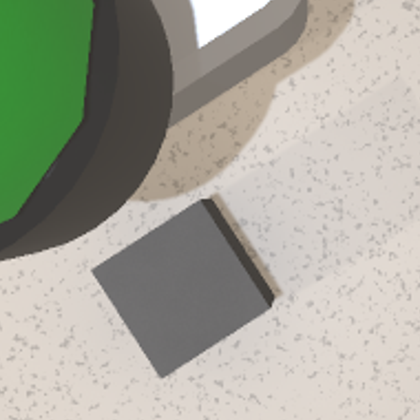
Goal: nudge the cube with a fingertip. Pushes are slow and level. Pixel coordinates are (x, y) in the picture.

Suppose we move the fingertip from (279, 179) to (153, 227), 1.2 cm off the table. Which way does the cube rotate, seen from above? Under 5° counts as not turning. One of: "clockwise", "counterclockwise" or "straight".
counterclockwise
